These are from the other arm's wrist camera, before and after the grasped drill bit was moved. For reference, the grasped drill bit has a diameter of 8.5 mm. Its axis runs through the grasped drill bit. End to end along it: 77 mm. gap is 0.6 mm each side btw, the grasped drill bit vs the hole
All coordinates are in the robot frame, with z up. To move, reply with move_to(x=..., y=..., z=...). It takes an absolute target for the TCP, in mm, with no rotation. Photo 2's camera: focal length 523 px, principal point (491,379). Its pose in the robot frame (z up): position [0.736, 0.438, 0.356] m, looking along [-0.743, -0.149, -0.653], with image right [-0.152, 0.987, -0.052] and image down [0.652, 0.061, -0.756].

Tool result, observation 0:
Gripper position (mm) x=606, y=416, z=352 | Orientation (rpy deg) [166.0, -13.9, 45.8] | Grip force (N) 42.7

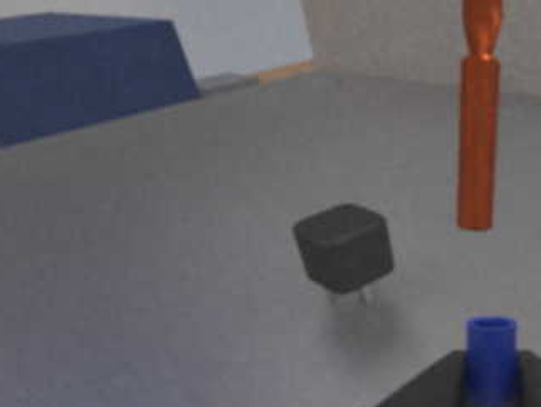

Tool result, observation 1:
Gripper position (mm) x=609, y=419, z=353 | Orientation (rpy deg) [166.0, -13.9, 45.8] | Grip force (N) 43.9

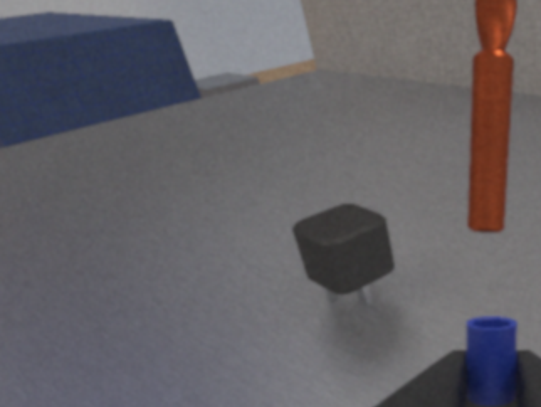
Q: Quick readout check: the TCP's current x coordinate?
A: 609

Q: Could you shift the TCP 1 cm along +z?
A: move_to(x=609, y=419, z=363)

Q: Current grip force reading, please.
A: 43.9 N

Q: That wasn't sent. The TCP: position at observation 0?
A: x=606, y=416, z=352
